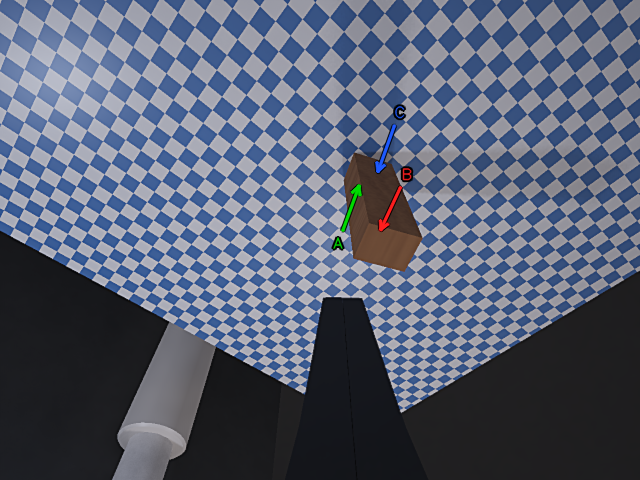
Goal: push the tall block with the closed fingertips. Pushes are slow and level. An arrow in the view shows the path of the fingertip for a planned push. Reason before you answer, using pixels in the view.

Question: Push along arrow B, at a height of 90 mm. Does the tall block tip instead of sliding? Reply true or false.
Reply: Center of mass: (375, 203)
Path: (400, 187) to (380, 229)
The push is 90 mm up, and the edge of the base is 13 mm past the center of mass.
Tipping takes table friction over about 0.1, and most tables have more.
Answer: true
